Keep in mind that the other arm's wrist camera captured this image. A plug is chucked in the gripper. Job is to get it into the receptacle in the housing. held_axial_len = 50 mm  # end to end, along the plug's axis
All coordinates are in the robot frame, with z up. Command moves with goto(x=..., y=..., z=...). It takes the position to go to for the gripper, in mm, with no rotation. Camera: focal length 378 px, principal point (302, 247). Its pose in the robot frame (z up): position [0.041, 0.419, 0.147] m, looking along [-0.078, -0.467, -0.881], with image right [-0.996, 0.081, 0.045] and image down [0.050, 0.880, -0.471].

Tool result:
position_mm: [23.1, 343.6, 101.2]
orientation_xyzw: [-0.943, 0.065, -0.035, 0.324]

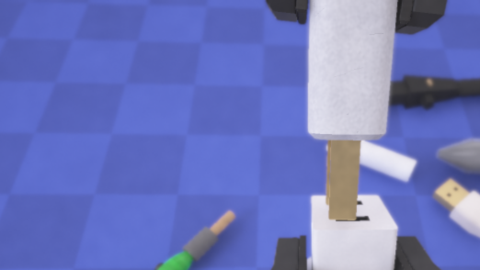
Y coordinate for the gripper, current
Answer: 343.6
